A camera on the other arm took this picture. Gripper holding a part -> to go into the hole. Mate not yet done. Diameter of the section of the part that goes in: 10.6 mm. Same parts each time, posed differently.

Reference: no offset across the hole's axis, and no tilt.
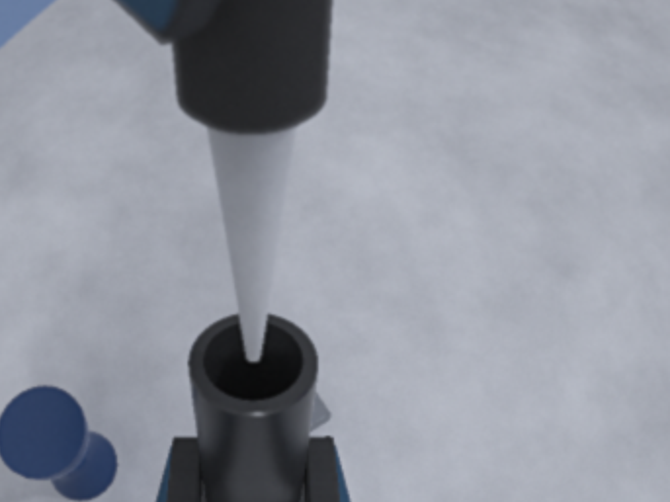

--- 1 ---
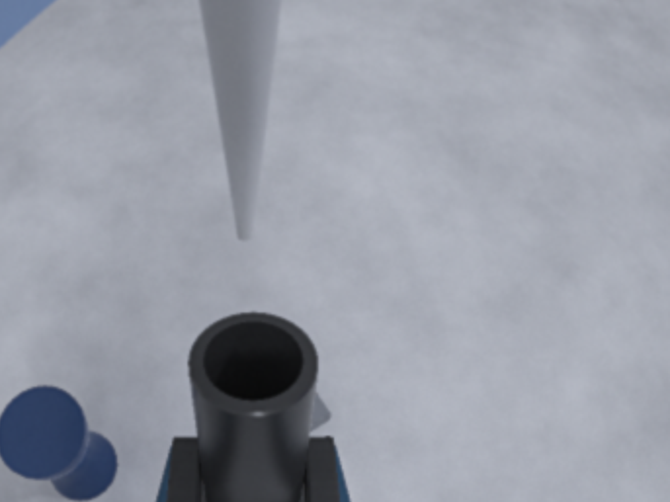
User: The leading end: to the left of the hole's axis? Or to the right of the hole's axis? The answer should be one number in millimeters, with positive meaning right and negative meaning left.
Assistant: -1.0

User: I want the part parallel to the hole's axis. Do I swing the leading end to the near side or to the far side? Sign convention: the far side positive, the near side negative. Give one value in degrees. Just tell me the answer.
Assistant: 0.0

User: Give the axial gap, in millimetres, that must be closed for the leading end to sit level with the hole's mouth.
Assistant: 24.0 mm

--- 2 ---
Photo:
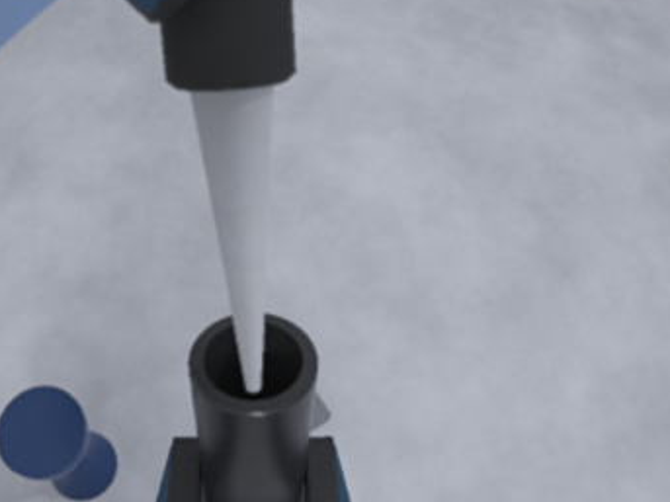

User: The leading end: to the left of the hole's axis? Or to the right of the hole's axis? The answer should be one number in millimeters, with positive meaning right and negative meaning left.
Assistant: 0.0

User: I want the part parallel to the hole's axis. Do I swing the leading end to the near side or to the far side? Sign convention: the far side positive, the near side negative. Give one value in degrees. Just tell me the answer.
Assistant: 20.6

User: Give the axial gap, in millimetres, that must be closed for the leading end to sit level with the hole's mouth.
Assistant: 0.5 mm

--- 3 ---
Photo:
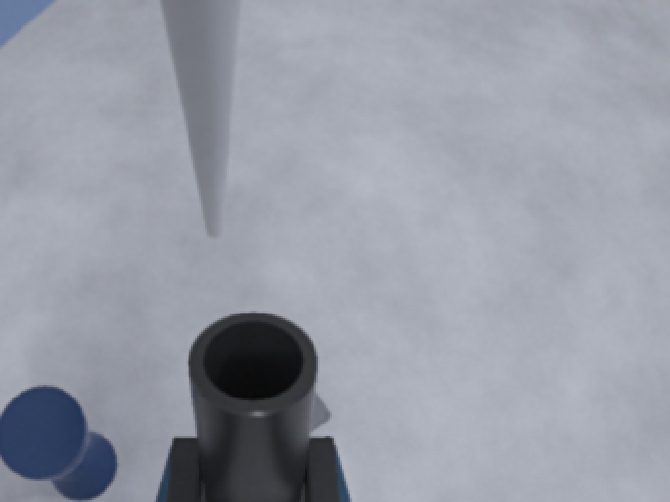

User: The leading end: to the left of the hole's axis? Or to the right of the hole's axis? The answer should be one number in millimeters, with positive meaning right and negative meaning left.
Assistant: -4.9

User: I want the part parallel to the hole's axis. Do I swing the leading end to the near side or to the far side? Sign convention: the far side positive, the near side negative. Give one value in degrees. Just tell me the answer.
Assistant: 0.0

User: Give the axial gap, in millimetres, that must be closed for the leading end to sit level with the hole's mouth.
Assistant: 23.1 mm

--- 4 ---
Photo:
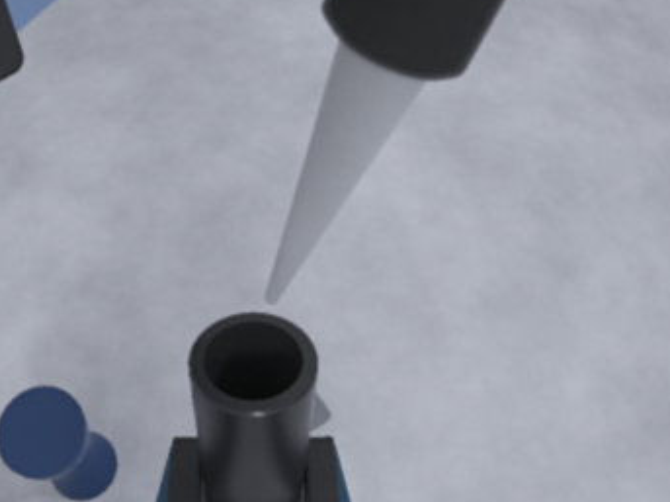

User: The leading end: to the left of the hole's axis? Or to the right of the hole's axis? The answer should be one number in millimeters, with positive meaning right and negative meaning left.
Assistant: 2.6

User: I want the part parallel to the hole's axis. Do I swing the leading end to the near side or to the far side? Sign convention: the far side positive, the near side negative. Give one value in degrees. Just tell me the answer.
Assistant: -4.2

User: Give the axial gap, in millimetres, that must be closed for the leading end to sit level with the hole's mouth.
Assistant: 10.4 mm

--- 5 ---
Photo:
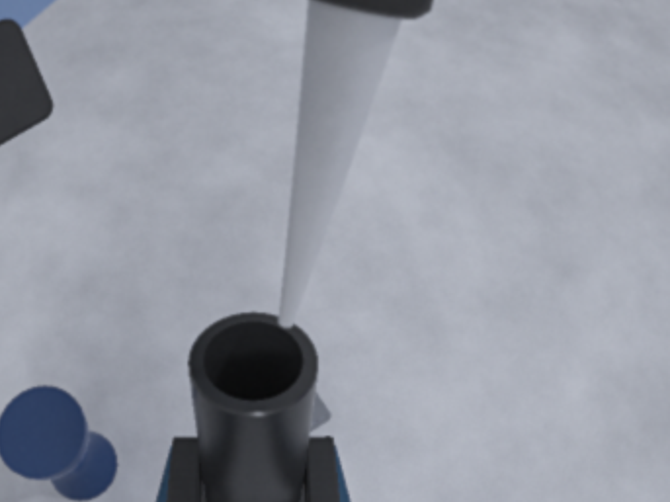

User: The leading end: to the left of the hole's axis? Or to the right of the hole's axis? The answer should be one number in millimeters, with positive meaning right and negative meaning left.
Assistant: 4.7

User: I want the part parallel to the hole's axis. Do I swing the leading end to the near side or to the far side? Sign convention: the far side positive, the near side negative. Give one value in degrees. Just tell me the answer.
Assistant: 11.8

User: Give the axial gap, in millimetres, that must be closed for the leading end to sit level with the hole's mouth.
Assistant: 11.7 mm

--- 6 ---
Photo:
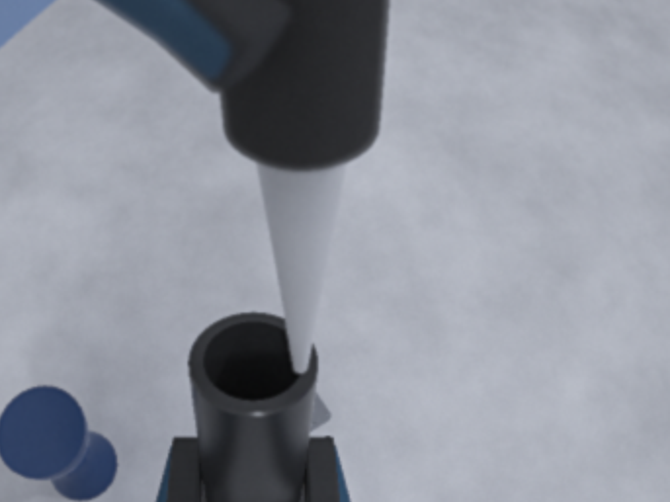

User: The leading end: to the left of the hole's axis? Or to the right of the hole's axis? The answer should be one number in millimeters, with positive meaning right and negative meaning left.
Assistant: 7.4

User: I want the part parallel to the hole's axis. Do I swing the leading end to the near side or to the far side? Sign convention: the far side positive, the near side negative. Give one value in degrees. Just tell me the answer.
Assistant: -3.9

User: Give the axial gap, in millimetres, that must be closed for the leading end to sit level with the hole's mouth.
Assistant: 0.2 mm

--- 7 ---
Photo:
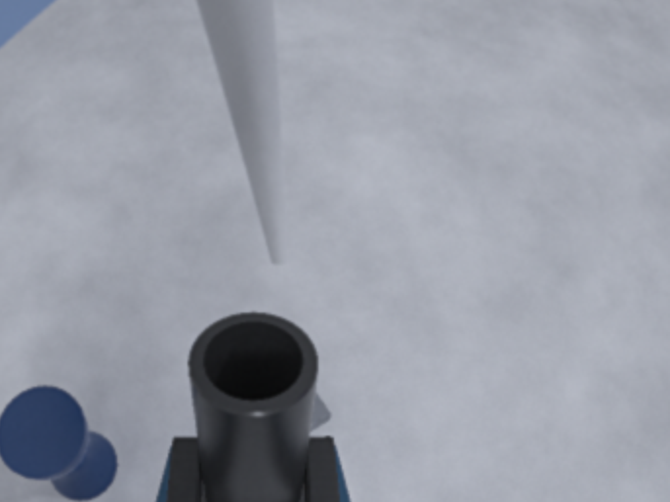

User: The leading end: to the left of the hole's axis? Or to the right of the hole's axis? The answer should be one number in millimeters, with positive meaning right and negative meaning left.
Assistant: 3.5

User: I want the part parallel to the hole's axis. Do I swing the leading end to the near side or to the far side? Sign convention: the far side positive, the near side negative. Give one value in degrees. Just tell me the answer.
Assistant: 17.9

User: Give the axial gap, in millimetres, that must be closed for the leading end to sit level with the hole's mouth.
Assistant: 23.8 mm
